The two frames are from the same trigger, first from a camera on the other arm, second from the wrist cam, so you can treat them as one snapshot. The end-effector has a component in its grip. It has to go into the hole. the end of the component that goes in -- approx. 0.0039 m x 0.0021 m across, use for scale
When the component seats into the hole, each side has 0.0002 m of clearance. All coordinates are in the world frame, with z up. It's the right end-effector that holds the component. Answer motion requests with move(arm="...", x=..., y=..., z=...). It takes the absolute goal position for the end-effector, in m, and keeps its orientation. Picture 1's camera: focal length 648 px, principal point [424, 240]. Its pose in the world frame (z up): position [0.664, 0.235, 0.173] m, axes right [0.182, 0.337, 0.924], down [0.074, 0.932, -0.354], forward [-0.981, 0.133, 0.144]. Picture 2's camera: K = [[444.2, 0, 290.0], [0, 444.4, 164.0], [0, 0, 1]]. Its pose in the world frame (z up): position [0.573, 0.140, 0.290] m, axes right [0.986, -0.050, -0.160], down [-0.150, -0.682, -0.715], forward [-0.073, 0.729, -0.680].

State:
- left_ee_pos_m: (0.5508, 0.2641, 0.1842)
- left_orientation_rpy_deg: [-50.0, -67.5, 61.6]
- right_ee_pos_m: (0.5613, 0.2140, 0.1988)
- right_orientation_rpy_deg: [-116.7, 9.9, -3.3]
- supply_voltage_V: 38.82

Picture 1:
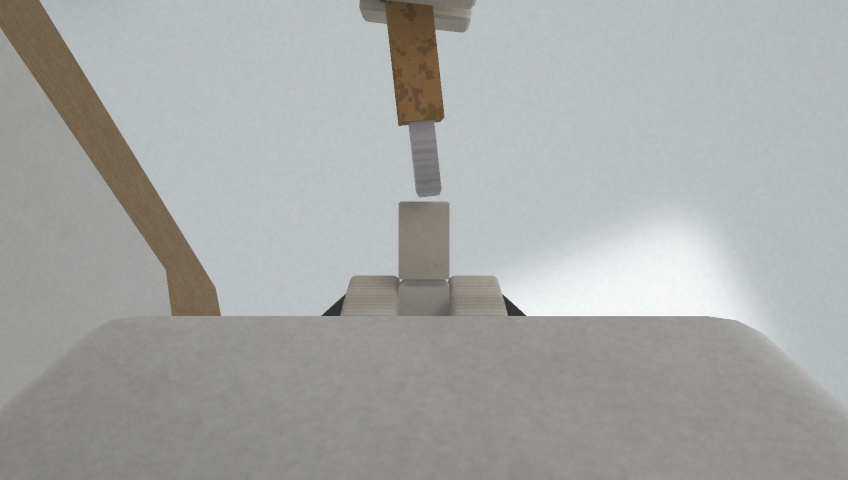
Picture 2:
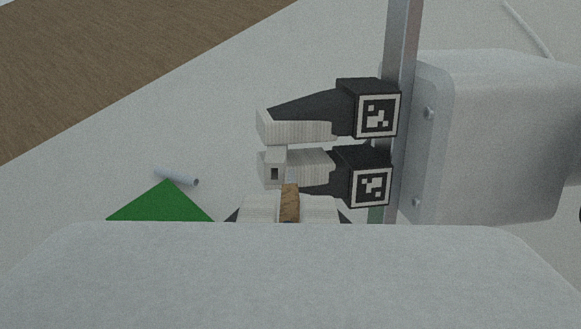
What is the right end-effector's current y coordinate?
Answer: 0.2140
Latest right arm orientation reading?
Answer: [-116.7, 9.9, -3.3]
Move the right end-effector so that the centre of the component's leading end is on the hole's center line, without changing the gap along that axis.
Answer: move(arm="right", x=0.5555, y=0.2142, z=0.1990)
